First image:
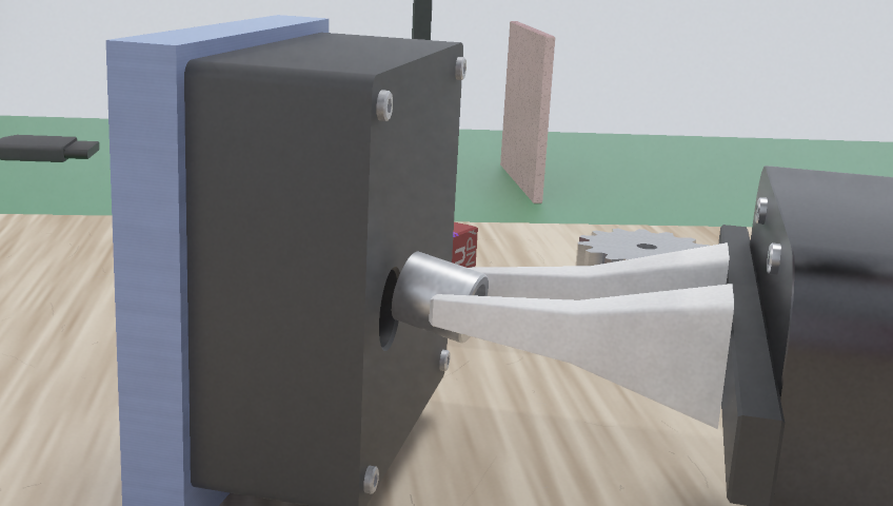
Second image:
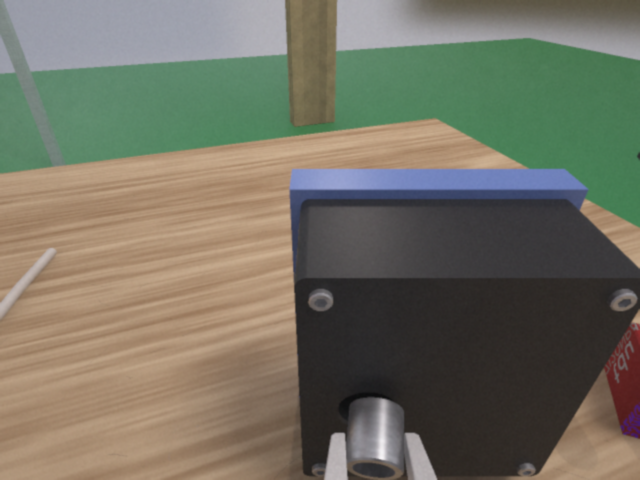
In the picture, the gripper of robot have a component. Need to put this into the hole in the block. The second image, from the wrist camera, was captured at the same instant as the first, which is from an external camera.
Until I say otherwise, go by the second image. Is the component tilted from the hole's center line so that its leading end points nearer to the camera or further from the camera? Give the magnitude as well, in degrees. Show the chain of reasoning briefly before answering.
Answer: If it were straight, the component would be seen about 57° from end-on
It's seen about 66° from end-on
Its back end leans 66 - 57 = 9° further from the camera, so its leading end points nearer to the camera
Final answer: Nearer, 9 deg

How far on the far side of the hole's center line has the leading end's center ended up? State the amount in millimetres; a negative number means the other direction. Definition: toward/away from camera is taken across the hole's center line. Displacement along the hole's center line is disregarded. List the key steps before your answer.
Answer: The second image: leading end at (376, 410), hole at (366, 410)
The first image: leading end at (407, 285), hole at (390, 308)
Let g be the gap along the axis, d the offset away from the second image's camera, and s the offset to the right in the second image
s ≈ 2.6 mm
In the second image it looks 0.0 mm out along the axis: 0.84 g + 0.54 d - 0.01 s = 0.0
In the first image it looks -4.7 mm across the axis (down is positive): 0.89 d - 0.46 s = -4.7
Solving: g = 2.6 mm, d = -3.9 mm
Final answer: -3.9

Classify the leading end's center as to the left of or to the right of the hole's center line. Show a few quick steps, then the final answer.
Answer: Leading end at (376, 410), hole at (366, 410)
Gap along the axis ≈ 2.5 mm
Pushed straight in, it lands at (375, 401)
Its miss has a component of 10.0 px to the right
Scale that way ≈ 3.81 px/mm
Offset = 10.0 / 3.81 = 2.6 mm
Final answer: Right
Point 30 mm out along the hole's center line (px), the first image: (547, 328)
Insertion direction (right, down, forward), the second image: [0.00, -0.57, 0.82]
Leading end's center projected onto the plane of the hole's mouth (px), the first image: (394, 284)

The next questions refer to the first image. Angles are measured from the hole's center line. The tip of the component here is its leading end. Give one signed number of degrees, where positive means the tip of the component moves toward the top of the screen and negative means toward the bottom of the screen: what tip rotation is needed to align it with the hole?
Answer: -12

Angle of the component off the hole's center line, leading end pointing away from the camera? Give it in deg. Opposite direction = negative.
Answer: 5
